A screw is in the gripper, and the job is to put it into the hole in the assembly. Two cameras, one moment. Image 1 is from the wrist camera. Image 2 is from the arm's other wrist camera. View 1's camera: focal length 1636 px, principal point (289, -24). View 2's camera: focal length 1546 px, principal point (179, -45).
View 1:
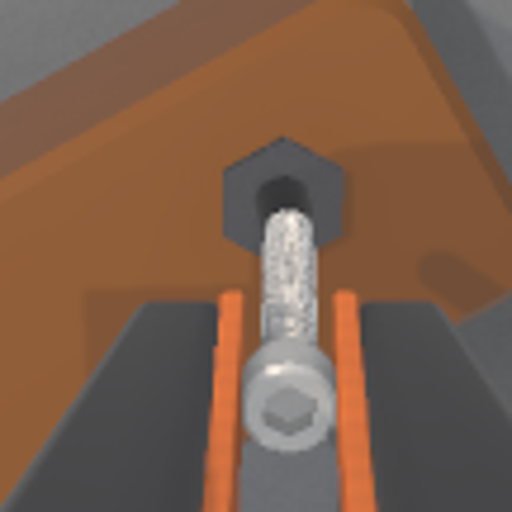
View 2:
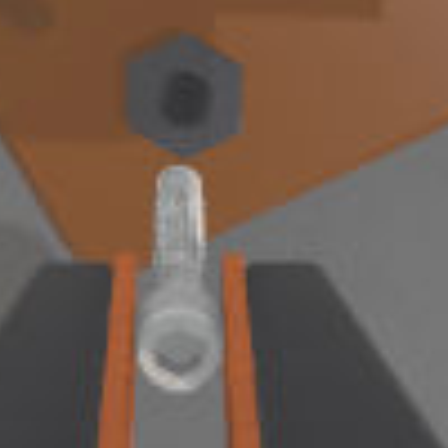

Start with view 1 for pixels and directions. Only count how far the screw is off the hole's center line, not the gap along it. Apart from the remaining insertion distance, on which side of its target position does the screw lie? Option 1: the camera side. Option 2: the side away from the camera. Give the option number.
1
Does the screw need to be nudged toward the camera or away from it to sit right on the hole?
Away from it
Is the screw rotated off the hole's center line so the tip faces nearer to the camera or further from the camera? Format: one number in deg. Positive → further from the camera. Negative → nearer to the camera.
2
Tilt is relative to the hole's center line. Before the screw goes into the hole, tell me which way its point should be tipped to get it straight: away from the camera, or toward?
Toward
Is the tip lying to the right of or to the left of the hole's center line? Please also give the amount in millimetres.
Left, 0.1 mm
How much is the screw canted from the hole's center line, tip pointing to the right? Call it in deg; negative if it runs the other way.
5
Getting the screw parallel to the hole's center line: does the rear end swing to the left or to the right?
Right
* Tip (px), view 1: (289, 232)
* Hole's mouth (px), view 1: (283, 204)
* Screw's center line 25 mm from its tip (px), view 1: (289, 386)
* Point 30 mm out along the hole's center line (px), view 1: (324, 371)
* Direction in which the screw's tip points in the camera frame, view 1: [0.00, -0.25, 0.97]
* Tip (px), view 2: (179, 186)
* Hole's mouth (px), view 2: (184, 99)
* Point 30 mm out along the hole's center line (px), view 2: (145, 234)
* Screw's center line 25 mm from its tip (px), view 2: (179, 330)
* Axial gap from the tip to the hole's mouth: 13.0 mm
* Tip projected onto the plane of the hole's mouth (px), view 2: (192, 131)
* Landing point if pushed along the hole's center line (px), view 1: (274, 171)
